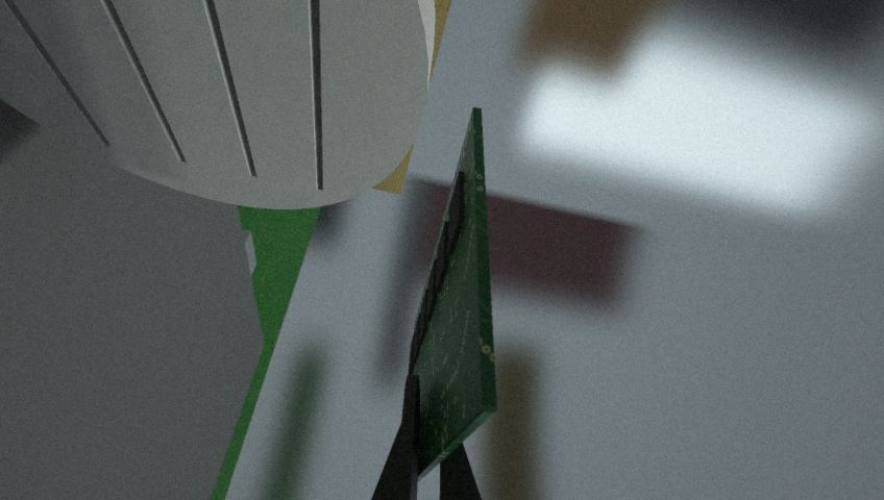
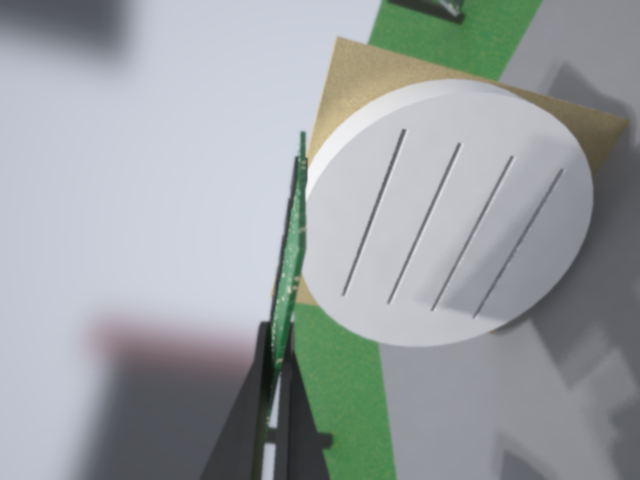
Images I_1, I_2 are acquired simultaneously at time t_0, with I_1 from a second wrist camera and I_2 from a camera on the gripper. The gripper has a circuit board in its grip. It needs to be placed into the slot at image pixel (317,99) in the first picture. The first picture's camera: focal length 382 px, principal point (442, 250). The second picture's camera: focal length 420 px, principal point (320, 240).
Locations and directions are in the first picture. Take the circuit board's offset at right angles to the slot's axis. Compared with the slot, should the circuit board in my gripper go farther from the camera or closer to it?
It should go closer to the camera.
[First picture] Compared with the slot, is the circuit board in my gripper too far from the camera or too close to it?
It's too far from the camera.
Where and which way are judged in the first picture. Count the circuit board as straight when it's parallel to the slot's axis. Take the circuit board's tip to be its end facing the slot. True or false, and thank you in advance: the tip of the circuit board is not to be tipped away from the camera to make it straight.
True
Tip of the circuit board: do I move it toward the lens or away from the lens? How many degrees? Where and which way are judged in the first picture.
Toward the lens, 7°
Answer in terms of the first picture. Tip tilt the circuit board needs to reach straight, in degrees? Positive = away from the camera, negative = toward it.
-7°
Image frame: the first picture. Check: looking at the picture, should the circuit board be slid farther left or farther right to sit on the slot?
Farther left
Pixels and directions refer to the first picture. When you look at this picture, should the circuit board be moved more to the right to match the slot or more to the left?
left
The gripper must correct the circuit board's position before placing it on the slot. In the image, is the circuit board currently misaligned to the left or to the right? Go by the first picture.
To the right
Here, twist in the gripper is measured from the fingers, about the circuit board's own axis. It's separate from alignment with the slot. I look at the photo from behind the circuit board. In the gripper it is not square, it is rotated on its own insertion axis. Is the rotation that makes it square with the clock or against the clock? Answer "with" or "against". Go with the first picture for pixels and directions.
against
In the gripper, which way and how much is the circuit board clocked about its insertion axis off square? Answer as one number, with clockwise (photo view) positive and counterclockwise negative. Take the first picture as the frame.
10°
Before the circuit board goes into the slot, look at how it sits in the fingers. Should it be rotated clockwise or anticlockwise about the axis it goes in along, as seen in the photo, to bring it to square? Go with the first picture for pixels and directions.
It should be rotated anticlockwise.
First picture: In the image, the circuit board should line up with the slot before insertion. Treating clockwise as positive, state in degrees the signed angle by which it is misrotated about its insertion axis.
-5°
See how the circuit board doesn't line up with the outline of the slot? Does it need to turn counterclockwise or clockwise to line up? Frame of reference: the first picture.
clockwise
